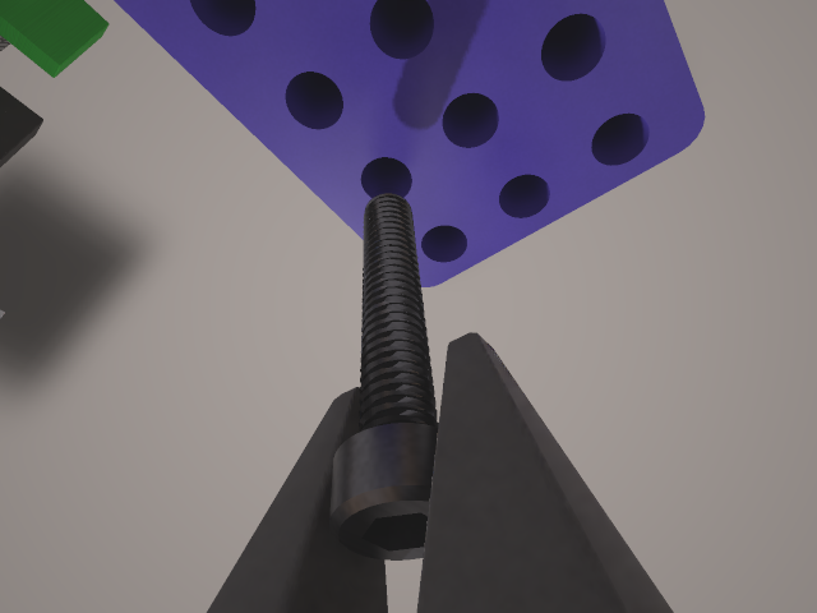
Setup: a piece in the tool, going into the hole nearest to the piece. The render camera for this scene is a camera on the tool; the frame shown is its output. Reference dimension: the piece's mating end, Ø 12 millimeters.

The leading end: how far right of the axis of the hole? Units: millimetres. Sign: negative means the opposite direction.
1.2
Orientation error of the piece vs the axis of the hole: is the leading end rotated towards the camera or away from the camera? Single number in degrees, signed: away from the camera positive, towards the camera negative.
4
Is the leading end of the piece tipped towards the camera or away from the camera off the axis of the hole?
Away
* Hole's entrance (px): (386, 180)
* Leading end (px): (388, 213)
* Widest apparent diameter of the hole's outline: 51 px
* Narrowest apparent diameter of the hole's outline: 45 px
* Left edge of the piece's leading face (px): (364, 211)
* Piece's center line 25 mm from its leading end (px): (391, 276)
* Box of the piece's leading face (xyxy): [364, 192, 411, 233]
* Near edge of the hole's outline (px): (388, 157)
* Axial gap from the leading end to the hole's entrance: 13.9 mm
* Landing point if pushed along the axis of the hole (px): (390, 183)
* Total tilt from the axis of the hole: 6°
